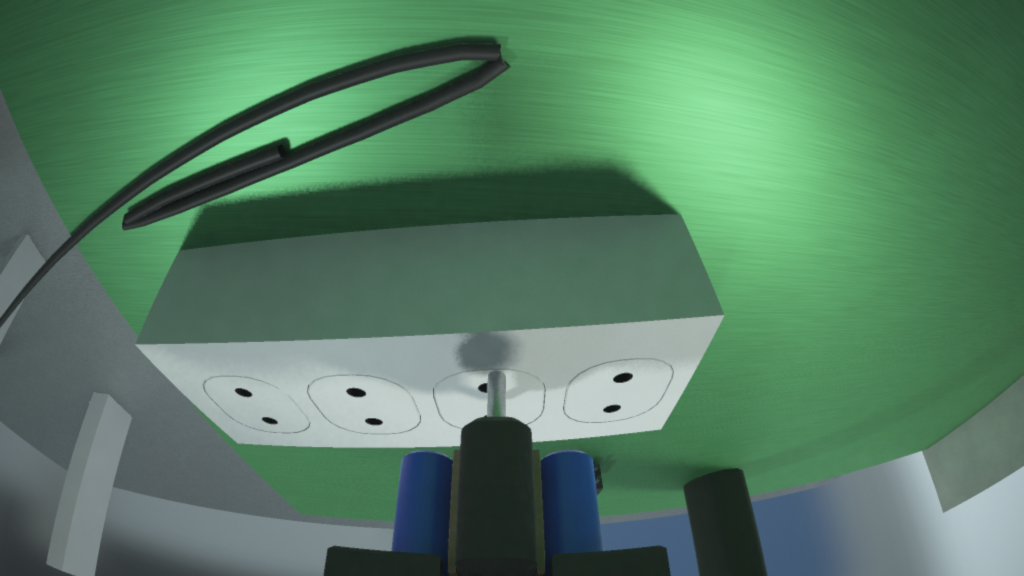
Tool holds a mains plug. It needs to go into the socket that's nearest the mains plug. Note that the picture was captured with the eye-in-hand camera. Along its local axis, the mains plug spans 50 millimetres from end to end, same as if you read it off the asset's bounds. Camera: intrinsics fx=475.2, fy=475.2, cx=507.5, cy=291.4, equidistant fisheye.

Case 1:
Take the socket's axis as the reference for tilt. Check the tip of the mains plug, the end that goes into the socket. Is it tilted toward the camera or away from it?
Away from it

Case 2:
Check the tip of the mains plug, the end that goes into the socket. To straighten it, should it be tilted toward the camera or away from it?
Toward the camera

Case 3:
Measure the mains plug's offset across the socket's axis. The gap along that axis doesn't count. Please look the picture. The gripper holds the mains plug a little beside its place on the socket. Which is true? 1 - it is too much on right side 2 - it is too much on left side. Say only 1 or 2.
1

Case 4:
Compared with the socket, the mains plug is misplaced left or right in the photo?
Right

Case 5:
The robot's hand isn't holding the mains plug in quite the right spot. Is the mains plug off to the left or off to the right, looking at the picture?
It's off to the right.

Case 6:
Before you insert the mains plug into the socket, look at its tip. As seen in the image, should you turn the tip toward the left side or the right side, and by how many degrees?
The left side, 3 degrees

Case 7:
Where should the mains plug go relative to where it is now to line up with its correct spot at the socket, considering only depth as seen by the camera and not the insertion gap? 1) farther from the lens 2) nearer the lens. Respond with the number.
1

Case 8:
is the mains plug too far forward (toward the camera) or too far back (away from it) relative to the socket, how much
too far forward, 11.5 mm
